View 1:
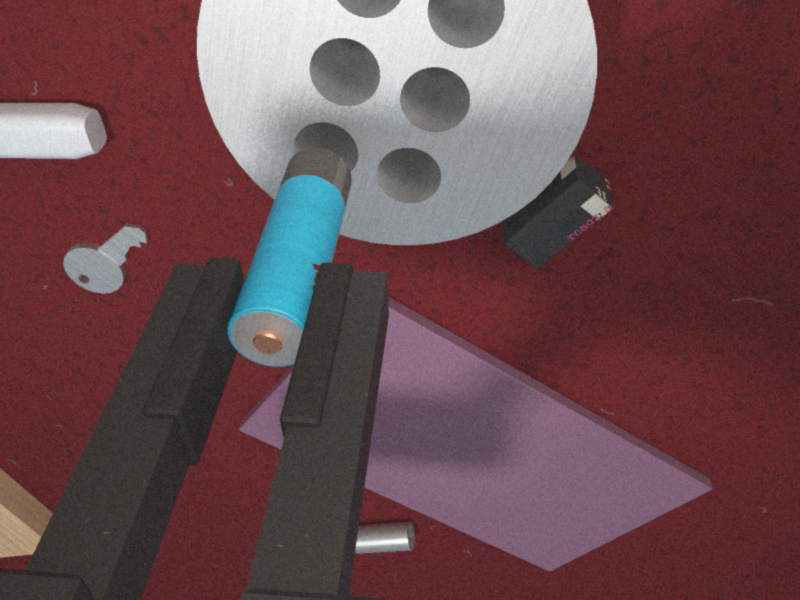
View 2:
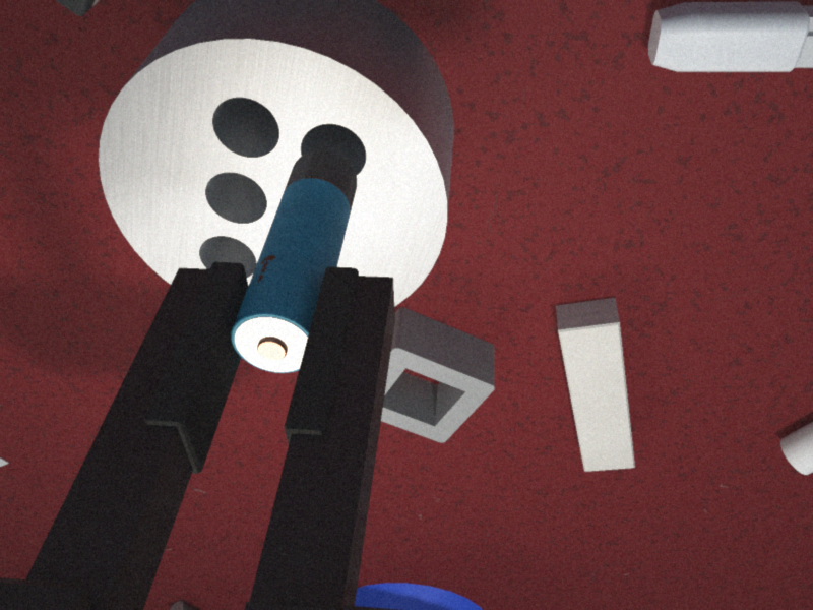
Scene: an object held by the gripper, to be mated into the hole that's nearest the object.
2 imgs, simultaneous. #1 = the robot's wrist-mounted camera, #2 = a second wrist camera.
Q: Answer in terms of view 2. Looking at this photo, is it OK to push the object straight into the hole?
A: Yes. It's lined up and straight, so slide it straight in.
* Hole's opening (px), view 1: (325, 152)
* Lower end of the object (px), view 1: (319, 175)
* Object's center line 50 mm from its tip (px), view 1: (268, 339)
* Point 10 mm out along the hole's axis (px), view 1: (318, 175)
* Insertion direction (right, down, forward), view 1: [0.09, -0.68, 0.73]
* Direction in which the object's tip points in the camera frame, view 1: [0.09, -0.68, 0.72]
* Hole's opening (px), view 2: (333, 153)
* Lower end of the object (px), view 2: (324, 178)
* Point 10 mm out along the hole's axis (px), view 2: (325, 178)
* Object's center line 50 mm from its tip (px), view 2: (273, 345)
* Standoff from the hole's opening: 9.9 mm
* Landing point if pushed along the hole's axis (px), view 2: (332, 153)
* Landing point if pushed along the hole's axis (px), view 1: (327, 151)
